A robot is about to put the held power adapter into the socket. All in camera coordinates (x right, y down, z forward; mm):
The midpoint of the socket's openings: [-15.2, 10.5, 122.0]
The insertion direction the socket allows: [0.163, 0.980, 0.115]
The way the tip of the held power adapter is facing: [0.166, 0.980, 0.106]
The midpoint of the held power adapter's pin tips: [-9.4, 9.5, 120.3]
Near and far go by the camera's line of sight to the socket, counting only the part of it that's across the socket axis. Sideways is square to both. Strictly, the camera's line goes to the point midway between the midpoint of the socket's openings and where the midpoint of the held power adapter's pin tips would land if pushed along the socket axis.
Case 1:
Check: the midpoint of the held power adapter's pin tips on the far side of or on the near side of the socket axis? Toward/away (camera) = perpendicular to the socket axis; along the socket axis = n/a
Near side

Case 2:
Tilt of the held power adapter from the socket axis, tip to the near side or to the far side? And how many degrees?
Near side, 1°

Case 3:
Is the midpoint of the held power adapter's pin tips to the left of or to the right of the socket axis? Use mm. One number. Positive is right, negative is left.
5.7

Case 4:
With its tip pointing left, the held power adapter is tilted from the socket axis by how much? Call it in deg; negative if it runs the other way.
0
